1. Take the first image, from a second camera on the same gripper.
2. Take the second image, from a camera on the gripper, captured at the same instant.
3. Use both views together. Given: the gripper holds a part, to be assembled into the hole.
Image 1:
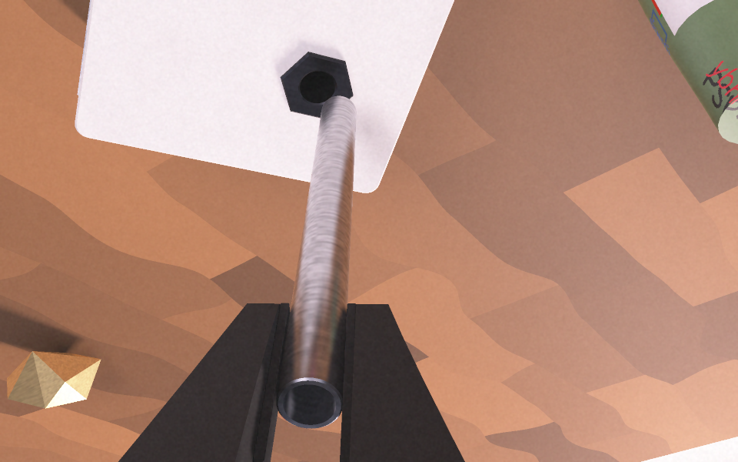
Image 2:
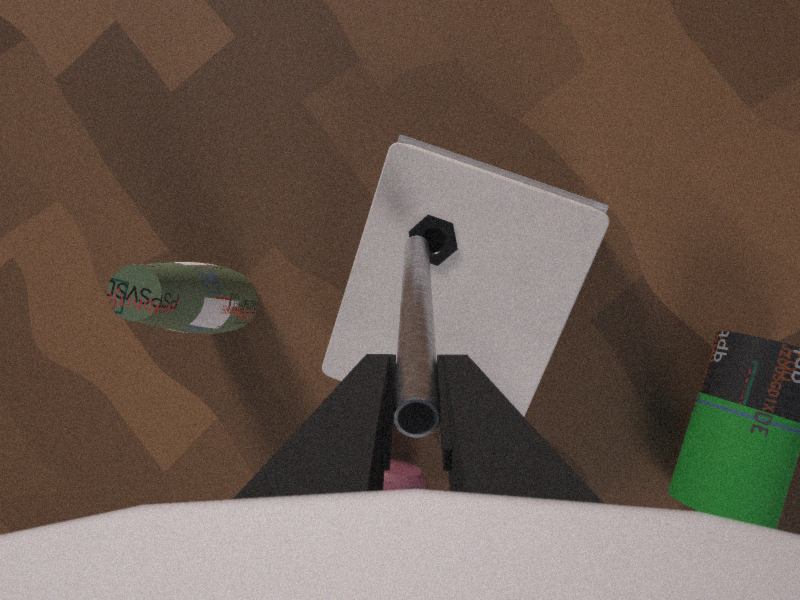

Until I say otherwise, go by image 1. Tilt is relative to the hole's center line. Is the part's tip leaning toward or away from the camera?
It's leaning away from the camera.
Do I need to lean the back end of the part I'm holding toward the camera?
No.
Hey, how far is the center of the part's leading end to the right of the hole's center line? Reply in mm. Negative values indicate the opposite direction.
3.4
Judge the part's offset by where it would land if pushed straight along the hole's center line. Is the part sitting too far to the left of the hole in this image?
No
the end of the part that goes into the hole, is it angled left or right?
right
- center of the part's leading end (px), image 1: (339, 112)
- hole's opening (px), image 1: (317, 88)
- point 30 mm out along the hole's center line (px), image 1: (331, 160)
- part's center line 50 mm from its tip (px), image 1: (327, 229)
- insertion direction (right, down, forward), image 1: [-0.14, -0.61, 0.78]
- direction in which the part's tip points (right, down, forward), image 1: [0.01, -0.49, 0.87]
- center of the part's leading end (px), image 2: (416, 247)
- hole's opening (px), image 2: (432, 240)
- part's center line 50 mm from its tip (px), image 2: (416, 314)
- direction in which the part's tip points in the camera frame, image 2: [0.03, -0.38, 0.92]
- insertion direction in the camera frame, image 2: [0.17, -0.24, 0.95]
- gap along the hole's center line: 12.3 mm
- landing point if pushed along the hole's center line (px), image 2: (422, 241)
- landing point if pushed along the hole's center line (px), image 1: (332, 85)
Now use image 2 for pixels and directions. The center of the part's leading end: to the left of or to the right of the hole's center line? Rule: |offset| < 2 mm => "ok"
left
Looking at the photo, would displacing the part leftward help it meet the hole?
No
